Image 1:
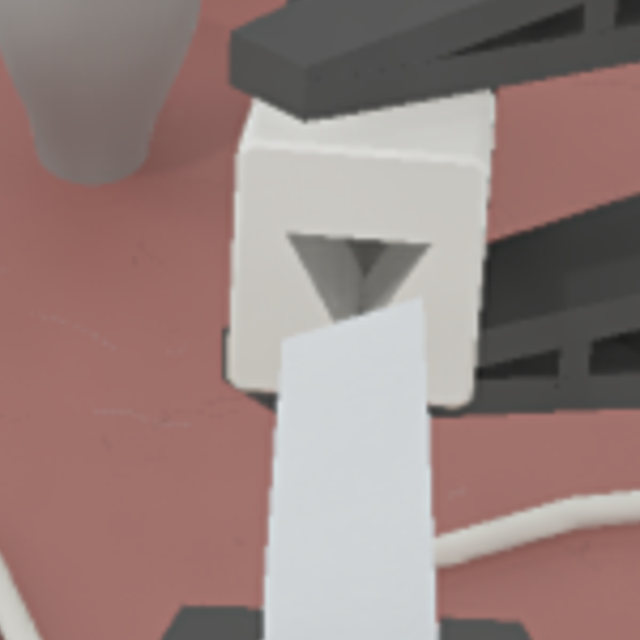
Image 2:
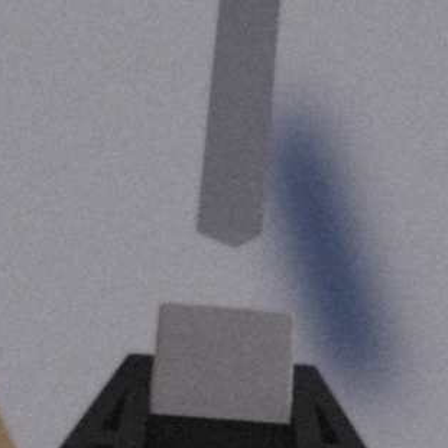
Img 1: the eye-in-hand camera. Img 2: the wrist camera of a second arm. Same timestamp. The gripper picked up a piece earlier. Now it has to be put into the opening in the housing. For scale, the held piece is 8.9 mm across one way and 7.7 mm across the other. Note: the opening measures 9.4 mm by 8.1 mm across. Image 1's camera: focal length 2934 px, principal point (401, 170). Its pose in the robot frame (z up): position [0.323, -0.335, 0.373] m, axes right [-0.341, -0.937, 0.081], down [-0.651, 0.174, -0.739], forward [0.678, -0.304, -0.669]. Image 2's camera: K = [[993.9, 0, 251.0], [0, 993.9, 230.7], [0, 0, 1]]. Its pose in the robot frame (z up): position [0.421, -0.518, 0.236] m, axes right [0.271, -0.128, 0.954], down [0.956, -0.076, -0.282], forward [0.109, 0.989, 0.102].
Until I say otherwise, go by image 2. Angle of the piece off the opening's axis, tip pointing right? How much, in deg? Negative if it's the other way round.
-1
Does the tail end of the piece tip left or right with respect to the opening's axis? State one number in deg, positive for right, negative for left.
1
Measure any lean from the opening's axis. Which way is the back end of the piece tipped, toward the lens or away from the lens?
Toward the lens
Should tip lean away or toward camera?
toward
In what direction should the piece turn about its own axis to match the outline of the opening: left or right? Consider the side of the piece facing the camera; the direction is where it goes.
left
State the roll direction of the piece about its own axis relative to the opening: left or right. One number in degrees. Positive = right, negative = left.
22
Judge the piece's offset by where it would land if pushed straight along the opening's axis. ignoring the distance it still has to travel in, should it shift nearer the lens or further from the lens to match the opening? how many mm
further from the lens, 1.4 mm
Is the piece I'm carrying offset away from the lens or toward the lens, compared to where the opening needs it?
It's offset toward the lens.
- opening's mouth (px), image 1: (355, 277)
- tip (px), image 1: (366, 355)
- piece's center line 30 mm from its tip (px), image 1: (364, 594)
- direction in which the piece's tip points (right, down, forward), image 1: [-0.01, -0.34, 0.94]
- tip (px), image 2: (230, 238)
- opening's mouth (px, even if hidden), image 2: (226, 321)
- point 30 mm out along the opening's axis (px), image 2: (242, 119)
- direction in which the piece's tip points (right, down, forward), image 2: [-0.08, 0.96, -0.28]
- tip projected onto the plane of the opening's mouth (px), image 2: (224, 318)
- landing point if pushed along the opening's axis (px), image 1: (378, 283)
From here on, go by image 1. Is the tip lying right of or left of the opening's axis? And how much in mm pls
right, 1.5 mm
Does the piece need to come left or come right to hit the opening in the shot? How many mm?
Left, 1.5 mm
